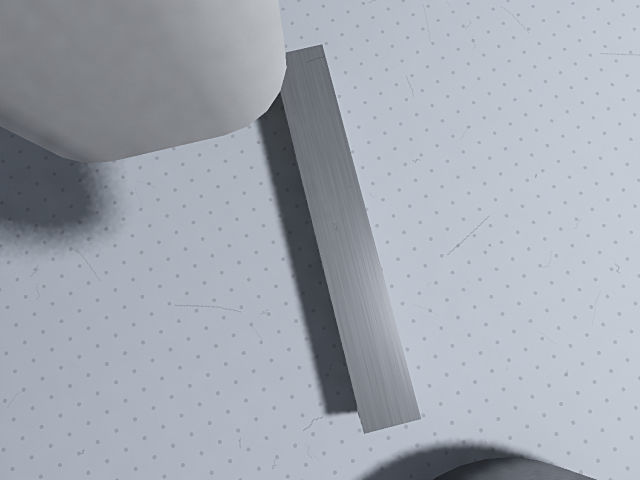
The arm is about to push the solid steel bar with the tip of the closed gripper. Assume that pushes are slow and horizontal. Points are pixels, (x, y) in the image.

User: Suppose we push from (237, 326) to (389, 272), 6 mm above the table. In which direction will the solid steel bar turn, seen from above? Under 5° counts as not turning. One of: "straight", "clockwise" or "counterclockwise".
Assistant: counterclockwise
